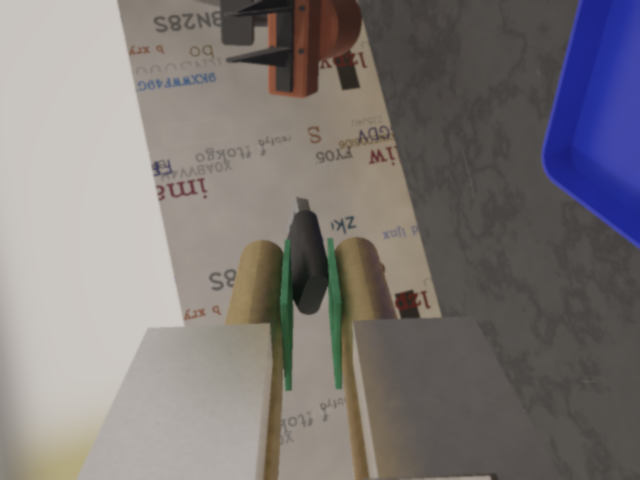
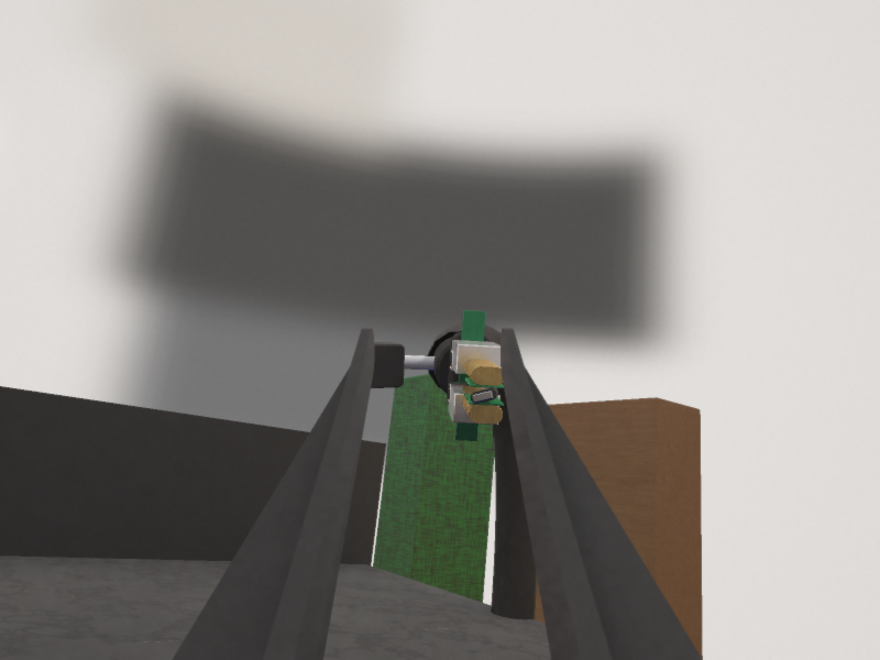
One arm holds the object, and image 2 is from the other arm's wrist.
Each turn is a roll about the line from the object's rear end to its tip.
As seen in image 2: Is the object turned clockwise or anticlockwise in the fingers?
Anticlockwise
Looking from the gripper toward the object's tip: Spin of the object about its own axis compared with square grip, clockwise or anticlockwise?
Clockwise
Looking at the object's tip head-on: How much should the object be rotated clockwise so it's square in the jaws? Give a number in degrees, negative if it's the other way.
18
